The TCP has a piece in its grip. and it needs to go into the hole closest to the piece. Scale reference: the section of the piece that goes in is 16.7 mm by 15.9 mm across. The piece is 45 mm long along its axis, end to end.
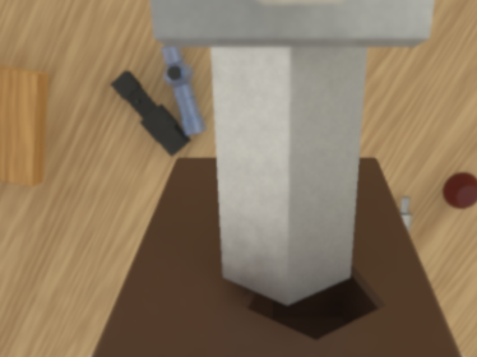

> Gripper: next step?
Shift the piece 3 mm right and 3 mm towards the camera. Then push it straight in.
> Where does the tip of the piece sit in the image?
(286, 265)
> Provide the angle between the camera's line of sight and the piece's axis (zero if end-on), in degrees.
57.1 degrees
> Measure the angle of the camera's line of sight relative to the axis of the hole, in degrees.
54.7 degrees
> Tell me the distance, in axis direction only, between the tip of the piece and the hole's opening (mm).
2 mm
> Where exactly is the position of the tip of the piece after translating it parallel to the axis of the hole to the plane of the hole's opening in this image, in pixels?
(286, 279)
